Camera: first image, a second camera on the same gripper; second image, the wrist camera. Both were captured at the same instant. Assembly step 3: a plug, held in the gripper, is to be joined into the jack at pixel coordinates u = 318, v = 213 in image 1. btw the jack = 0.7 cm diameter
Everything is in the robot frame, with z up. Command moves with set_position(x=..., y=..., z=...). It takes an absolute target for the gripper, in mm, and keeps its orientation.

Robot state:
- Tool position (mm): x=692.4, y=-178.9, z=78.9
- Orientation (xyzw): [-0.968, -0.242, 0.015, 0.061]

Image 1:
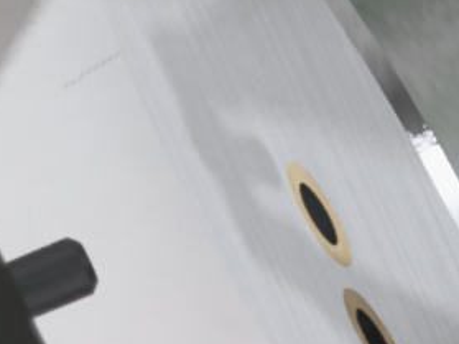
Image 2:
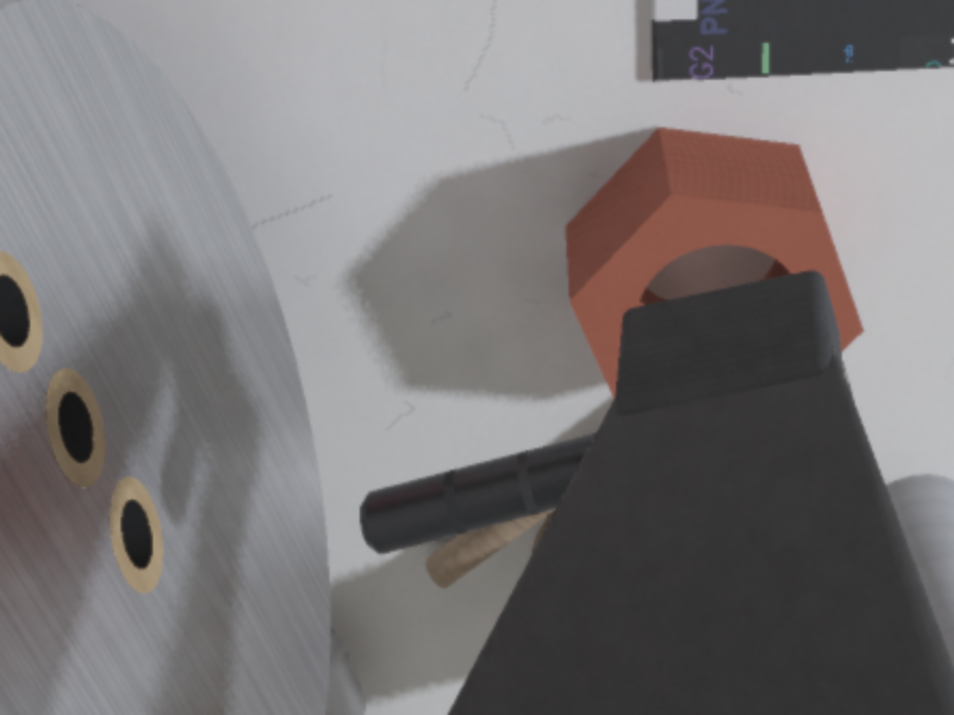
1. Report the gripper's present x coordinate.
692.4 mm
